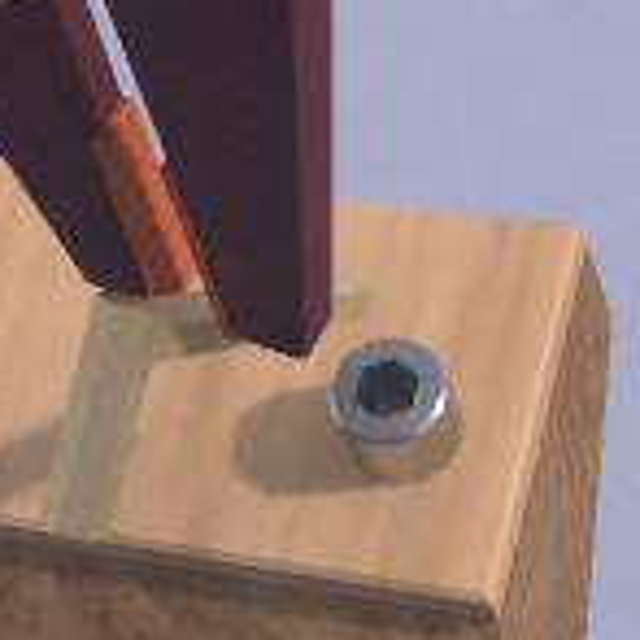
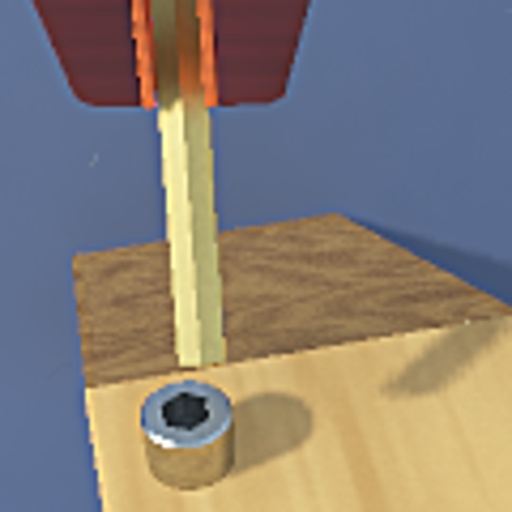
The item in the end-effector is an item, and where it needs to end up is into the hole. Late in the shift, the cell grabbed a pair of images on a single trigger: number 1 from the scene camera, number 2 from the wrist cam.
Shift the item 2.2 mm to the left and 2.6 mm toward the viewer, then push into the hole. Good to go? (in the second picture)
Not yet. That move goes the wrong way. Tilt the item's rear end 35° toward the viewer, pivoting on its tip. Twist it 12° anticlockwise, as seen from its rear end. Move the item 2.2 mm to the left and 2.6 mm away from the viewer. Then push it straight in.

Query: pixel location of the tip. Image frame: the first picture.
(346, 295)

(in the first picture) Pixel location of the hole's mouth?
(386, 388)

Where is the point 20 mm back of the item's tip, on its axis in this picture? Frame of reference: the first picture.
(237, 315)

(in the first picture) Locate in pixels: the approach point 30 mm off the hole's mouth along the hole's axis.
(300, 190)

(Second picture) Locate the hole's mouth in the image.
(185, 411)

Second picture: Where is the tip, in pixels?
(203, 363)

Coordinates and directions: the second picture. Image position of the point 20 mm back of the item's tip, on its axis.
(187, 151)

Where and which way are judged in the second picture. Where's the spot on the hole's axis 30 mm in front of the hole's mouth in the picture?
(158, 173)

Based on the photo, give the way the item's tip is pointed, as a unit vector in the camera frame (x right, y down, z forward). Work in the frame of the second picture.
[0.06, 0.97, 0.23]

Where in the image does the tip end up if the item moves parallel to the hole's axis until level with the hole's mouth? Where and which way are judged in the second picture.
(209, 427)

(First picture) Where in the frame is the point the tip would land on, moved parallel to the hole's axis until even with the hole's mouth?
(372, 353)
